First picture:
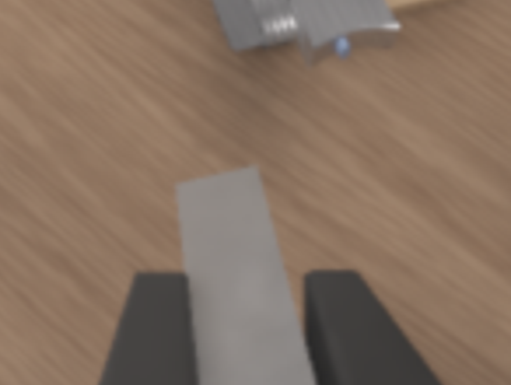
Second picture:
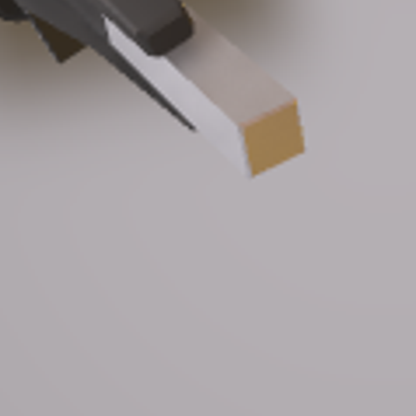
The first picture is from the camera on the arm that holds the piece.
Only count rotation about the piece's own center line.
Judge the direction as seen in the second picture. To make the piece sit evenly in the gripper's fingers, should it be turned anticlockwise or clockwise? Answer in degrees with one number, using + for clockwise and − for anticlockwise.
-14
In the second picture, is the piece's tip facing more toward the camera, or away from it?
toward
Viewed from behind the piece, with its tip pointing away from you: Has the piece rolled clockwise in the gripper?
no
